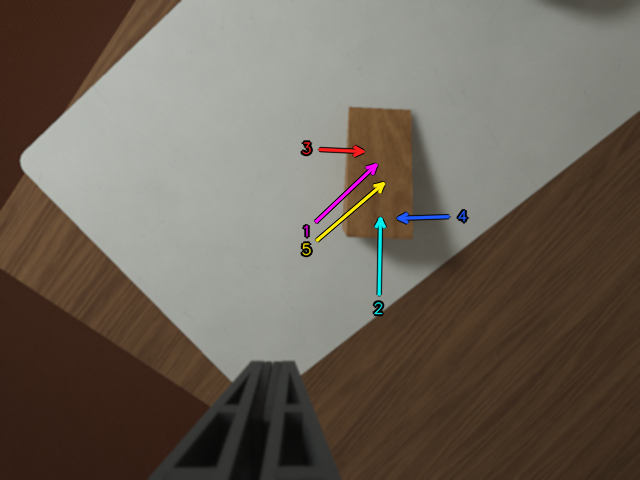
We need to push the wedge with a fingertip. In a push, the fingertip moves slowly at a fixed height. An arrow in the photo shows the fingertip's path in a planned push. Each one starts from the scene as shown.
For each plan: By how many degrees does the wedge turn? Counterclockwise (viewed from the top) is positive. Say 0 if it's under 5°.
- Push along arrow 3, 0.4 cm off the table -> -22
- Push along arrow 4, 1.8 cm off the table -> -13
